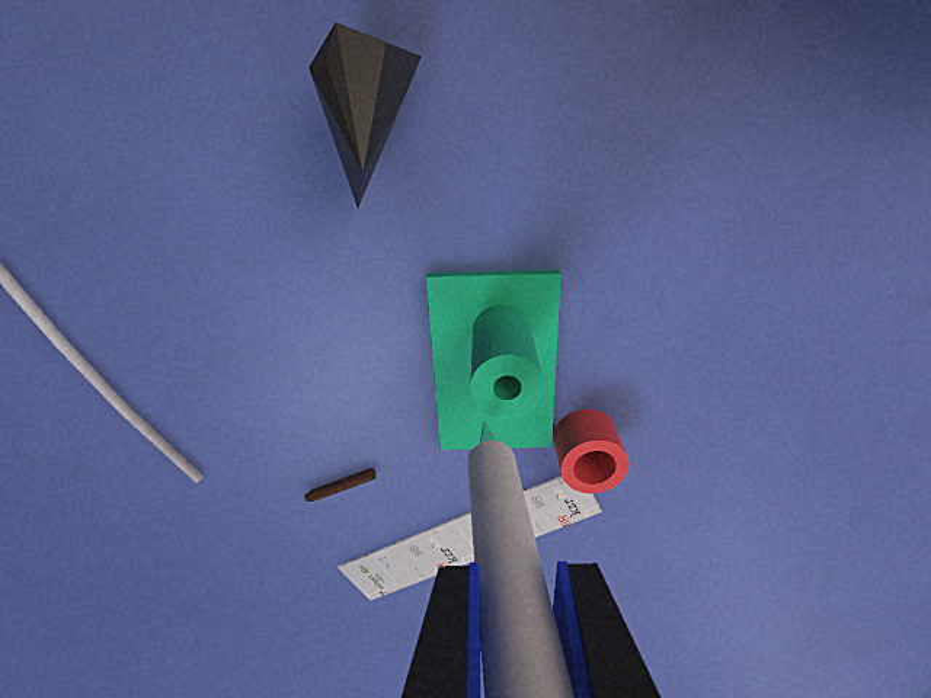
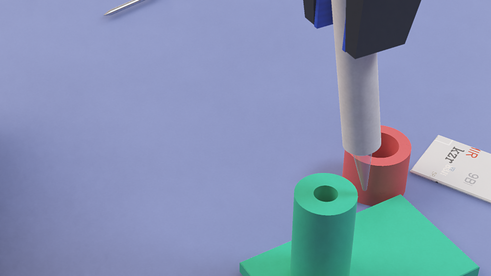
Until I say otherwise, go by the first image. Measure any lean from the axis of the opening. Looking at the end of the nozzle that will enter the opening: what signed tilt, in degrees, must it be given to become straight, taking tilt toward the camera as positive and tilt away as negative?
6°

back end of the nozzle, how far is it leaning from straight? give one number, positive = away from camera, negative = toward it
-6°

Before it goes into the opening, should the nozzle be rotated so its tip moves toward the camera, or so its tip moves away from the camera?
It should be rotated so its tip moves toward the camera.

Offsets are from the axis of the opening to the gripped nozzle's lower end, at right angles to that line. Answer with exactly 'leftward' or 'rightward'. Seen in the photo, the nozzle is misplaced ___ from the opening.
leftward

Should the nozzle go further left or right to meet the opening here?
right

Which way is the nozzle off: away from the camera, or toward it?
away

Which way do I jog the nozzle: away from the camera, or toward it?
toward

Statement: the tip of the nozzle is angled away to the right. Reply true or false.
false

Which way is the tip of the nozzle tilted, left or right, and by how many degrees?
Left, 4 degrees
